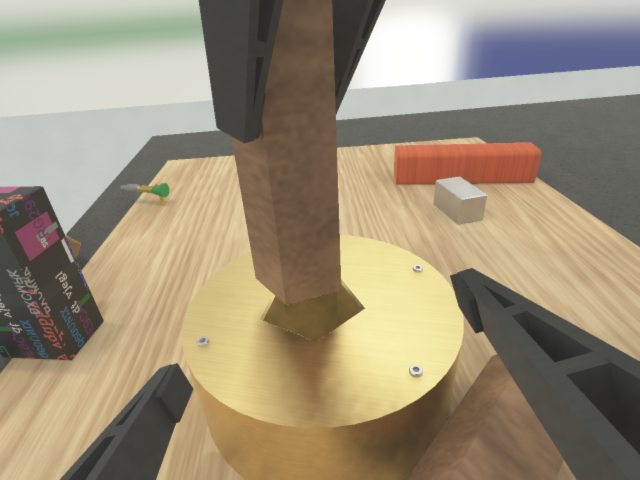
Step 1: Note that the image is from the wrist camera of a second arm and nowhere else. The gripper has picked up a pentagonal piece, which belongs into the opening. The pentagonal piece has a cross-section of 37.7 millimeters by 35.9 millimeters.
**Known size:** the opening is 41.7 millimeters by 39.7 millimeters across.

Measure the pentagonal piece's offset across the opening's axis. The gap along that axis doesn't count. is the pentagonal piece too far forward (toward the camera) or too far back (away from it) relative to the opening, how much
too far back, 5.5 mm

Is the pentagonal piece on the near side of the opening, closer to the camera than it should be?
No

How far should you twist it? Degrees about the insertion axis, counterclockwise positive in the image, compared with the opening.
+21

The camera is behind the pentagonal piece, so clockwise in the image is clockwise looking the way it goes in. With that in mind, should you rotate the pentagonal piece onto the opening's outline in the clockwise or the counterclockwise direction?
Rotate it in the counterclockwise direction.

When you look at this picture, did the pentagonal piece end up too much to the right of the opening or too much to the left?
left

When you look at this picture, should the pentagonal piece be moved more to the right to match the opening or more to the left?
right

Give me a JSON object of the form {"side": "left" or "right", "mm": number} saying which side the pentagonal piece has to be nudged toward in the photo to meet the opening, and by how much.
{"side": "right", "mm": 3.2}
